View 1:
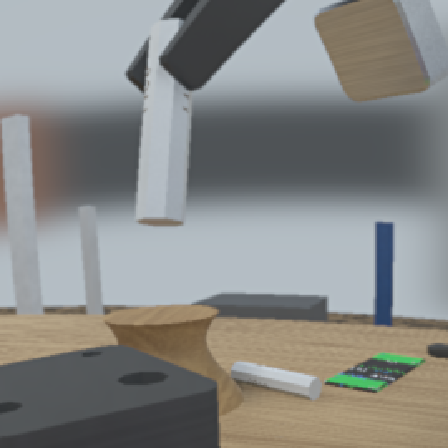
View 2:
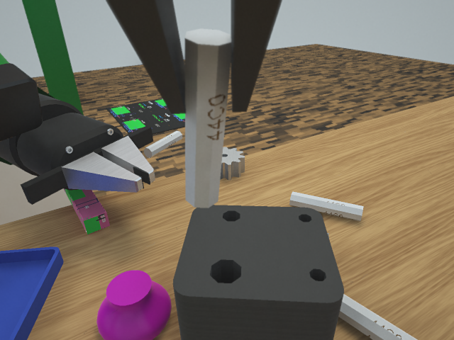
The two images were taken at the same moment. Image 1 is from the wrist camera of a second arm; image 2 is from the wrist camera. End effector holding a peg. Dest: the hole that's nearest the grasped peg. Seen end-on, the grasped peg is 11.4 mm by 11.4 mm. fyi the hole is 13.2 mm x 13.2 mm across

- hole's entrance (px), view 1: [142, 378]
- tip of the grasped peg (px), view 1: [160, 222]
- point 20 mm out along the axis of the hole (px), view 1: [137, 304]
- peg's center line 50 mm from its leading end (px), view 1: [172, 45]
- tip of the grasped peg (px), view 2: [202, 195]
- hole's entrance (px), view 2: [225, 271]
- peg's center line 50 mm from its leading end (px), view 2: [208, 57]
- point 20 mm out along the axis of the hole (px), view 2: [224, 234]
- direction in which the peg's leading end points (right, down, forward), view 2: [-0.08, 0.76, 0.64]
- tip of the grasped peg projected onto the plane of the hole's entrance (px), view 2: [207, 278]
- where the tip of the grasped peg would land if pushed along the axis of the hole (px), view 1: [169, 380]
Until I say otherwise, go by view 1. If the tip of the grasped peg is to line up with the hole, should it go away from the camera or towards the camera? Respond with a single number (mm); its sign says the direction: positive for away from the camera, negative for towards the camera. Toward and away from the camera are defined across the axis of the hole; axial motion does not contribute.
5
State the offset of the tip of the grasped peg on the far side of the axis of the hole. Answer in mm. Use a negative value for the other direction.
-5
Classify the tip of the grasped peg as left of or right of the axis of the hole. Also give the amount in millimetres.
right, 7 mm
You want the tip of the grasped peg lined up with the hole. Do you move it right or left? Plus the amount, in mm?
left, 7 mm
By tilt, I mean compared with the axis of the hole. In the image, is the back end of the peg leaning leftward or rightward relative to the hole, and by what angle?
Rightward, 7°
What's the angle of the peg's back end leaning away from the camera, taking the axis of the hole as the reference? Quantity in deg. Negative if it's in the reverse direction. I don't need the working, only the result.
11
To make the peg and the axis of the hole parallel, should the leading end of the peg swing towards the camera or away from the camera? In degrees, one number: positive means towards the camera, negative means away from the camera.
-11
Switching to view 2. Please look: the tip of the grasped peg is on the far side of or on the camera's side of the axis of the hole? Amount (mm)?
camera's side, 3 mm
